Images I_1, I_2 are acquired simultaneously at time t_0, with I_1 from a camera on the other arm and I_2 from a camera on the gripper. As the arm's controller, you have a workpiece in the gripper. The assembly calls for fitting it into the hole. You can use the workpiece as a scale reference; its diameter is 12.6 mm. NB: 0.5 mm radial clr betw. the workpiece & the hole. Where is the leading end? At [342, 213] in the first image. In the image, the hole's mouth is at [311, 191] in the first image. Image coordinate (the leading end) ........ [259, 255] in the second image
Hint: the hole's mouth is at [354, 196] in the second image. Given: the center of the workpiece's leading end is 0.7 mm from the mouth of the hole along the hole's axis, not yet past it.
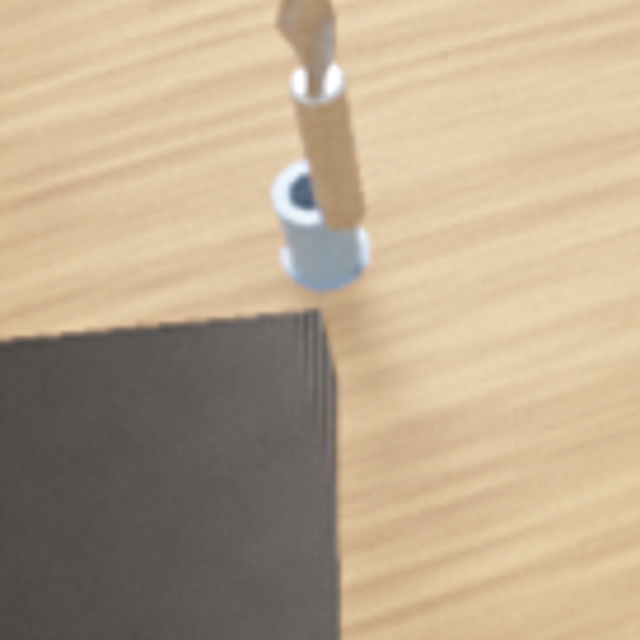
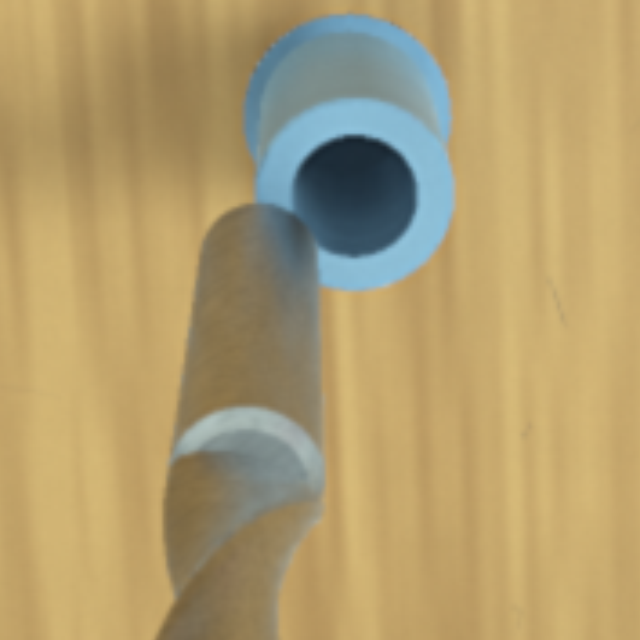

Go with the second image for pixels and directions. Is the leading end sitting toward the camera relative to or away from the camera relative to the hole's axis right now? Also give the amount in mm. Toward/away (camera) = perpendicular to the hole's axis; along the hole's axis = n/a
Away, 6 mm
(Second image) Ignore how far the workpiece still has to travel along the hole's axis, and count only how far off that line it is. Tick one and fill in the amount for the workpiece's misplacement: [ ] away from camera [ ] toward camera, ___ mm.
Away from camera, 6 mm
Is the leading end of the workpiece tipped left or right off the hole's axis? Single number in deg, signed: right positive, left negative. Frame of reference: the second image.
0
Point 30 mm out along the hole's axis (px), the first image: [295, 120]
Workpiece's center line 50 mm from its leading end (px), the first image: [318, 88]
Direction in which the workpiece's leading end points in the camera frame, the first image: [0.01, 0.50, 0.86]
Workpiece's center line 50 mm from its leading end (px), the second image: [246, 469]
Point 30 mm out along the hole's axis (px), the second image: [363, 300]
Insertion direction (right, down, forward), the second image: [-0.02, -0.19, 0.98]
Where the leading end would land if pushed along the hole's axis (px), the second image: [259, 253]
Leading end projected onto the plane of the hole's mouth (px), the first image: [342, 215]
